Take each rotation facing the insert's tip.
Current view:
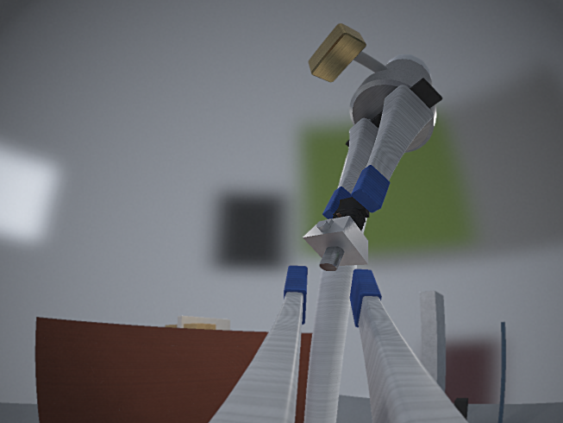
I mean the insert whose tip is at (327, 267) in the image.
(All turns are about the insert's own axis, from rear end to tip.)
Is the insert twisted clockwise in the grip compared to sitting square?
yes
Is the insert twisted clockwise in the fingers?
yes
